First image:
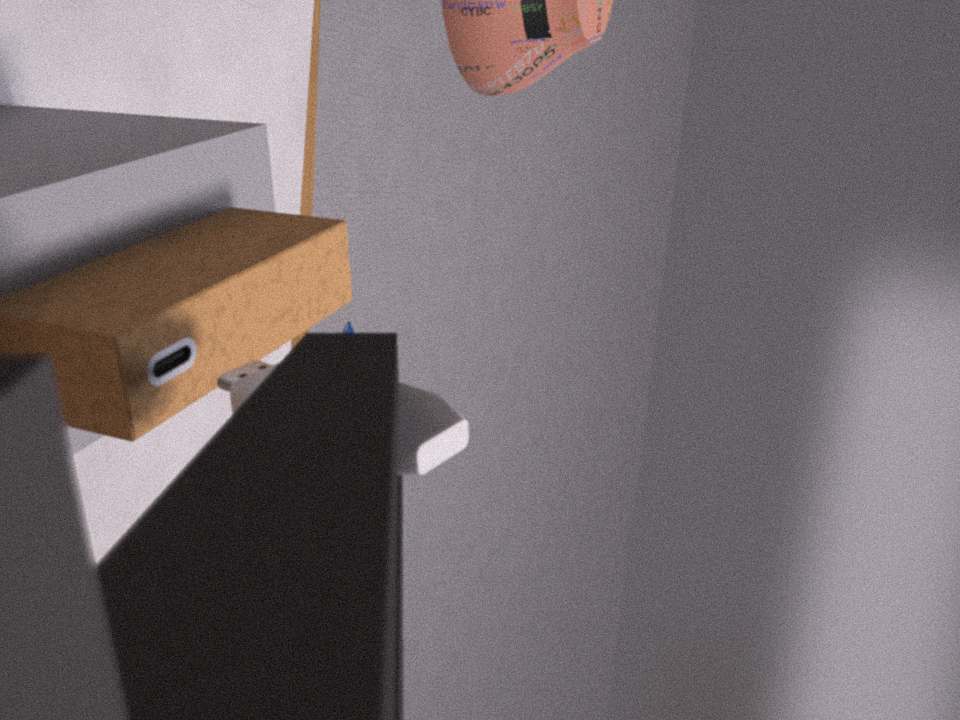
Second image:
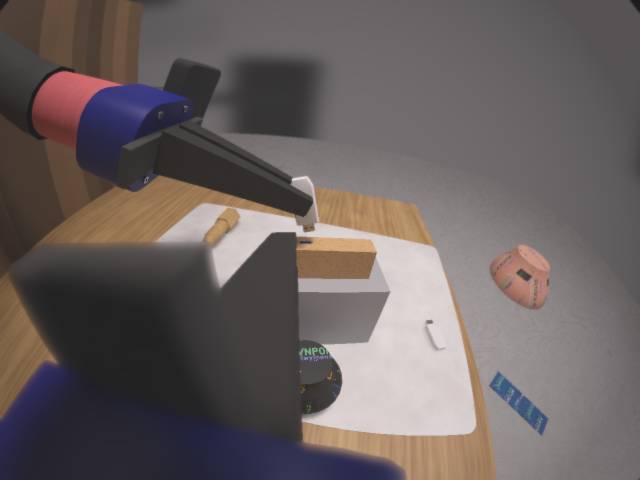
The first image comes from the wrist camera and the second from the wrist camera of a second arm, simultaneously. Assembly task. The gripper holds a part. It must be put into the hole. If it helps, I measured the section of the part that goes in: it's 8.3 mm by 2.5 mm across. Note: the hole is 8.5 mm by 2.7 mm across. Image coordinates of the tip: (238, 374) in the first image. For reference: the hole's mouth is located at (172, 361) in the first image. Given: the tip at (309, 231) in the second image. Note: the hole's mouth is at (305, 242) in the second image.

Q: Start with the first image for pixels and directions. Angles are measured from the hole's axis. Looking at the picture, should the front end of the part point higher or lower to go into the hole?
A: lower
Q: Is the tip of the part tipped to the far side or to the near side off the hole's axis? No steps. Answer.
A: Far side
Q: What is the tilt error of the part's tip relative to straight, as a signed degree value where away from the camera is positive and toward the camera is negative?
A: +13°
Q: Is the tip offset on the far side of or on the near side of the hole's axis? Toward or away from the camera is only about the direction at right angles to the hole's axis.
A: Far side
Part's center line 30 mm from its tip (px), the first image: (390, 427)
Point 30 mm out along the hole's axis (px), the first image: (346, 395)
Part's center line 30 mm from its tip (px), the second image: (302, 191)
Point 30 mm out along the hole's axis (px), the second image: (309, 204)
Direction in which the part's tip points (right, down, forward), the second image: [0.14, 0.81, 0.57]
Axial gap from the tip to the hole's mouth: 10 mm
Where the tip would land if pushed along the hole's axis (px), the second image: (308, 243)
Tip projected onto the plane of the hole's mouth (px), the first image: (181, 362)
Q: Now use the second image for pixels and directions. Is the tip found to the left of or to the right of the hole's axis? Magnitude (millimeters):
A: Right, 2 mm
